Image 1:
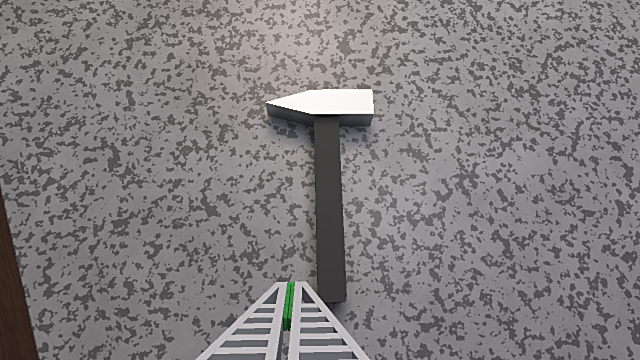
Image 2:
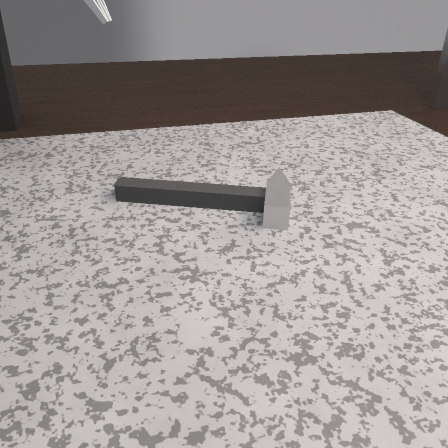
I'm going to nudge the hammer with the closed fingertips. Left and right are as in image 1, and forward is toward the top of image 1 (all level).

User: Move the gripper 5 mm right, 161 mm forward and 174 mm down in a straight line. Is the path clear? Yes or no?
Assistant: No
